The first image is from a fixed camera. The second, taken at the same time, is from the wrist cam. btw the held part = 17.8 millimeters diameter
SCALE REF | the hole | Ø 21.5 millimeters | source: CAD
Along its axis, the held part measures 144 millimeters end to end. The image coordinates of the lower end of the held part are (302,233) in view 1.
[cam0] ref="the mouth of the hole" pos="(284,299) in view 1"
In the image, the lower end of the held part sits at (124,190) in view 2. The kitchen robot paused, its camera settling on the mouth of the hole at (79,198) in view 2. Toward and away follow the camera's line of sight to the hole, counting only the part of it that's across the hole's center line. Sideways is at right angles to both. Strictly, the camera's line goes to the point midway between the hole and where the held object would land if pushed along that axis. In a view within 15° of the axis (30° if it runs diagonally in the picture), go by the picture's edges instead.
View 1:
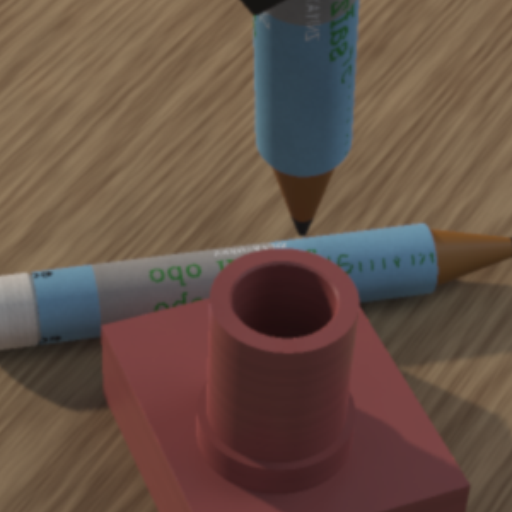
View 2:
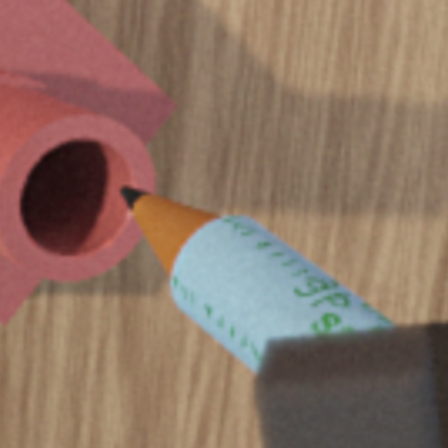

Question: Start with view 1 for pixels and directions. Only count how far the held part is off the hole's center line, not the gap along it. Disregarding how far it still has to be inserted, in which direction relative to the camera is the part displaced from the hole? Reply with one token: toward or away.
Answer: away
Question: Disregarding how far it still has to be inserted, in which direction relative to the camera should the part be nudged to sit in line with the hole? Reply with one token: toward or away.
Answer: toward
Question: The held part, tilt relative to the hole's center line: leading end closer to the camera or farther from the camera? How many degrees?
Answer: 12° farther
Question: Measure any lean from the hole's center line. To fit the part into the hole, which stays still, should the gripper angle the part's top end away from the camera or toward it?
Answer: Angle the top end 12 degrees away from the camera.
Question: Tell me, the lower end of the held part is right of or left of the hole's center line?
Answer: Right
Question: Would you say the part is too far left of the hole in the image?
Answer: No
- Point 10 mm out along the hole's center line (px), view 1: (287,263)
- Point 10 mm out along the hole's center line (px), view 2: (106,211)
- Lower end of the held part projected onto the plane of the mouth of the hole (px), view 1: (298,286)
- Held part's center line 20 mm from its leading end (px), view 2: (187,240)
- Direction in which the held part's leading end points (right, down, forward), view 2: [-0.70, -0.38, 0.60]
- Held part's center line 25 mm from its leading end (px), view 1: (303,154)
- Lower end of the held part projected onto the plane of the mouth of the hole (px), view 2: (84,172)
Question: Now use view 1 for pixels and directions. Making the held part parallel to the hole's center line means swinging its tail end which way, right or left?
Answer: Right
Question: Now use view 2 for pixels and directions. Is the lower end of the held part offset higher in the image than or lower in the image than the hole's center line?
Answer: Higher
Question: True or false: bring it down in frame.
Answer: True
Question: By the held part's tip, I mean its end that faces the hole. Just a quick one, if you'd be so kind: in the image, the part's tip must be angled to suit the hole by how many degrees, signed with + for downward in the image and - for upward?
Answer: +9°
